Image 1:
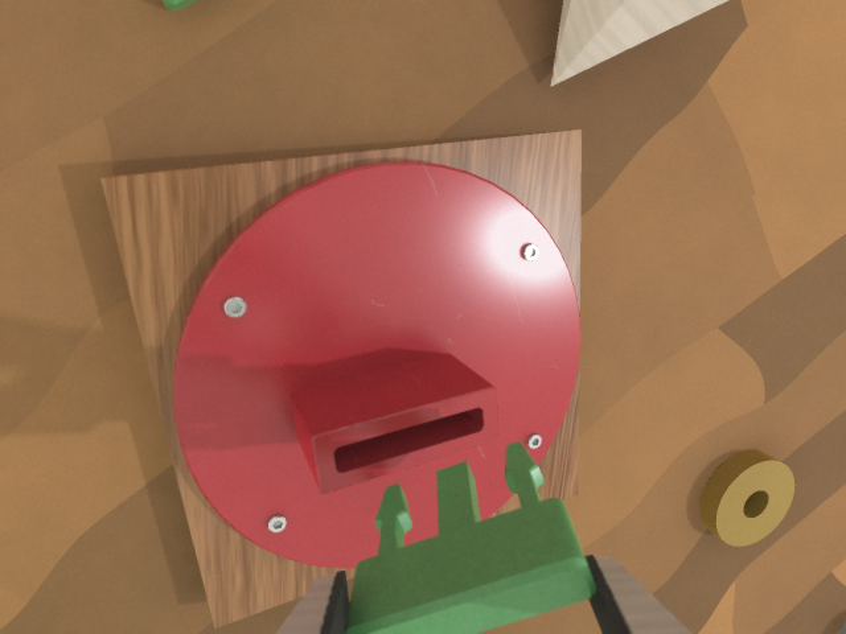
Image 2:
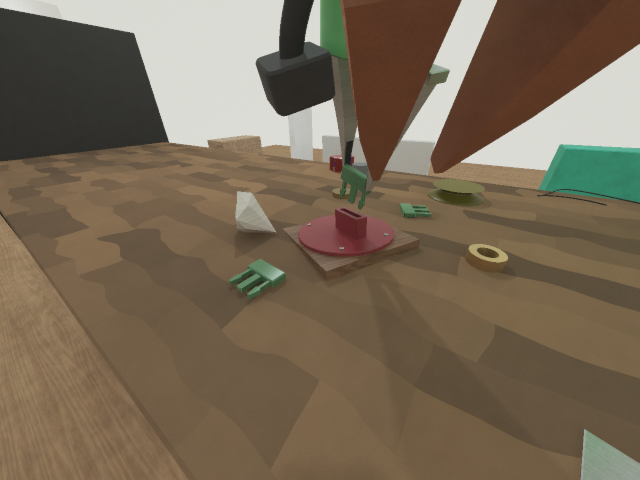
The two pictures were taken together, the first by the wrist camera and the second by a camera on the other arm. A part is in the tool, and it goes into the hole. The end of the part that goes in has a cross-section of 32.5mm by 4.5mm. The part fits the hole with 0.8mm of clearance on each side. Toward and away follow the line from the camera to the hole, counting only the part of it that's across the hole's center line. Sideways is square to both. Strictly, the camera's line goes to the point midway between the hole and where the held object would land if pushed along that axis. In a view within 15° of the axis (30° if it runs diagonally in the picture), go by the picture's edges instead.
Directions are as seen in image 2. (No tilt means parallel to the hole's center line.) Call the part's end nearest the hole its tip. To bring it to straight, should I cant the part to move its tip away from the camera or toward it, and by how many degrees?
Tip toward the camera, 20.8°
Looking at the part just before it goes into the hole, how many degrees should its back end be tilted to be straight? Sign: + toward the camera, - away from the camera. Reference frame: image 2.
-20.8°
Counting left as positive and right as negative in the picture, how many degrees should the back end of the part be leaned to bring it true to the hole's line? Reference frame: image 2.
11.6°
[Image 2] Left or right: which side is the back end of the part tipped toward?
Right
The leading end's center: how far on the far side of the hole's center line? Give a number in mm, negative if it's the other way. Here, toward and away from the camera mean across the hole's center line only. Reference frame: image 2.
7
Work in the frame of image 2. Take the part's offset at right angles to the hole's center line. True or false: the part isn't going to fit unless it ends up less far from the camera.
True
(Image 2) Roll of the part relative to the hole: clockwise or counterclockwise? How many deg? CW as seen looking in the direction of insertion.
counterclockwise, 17.4 degrees
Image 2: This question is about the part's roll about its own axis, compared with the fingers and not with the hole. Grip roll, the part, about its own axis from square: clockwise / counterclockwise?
counterclockwise
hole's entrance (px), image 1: (412, 439)
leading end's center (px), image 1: (455, 473)
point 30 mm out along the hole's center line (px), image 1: (481, 523)
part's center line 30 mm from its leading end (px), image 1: (465, 585)
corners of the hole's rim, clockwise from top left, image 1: (333, 448), (482, 406), (484, 430), (336, 474)
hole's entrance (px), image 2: (350, 212)
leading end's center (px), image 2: (350, 202)
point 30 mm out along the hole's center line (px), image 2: (350, 184)
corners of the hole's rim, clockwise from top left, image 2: (339, 209), (343, 208), (362, 216), (357, 217)
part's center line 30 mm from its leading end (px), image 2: (357, 178)
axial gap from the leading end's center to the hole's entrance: 10 mm
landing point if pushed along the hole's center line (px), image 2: (350, 210)
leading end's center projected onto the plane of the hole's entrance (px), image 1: (435, 450)
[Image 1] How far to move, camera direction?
6 mm toward the camera.
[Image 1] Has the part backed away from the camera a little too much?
Yes
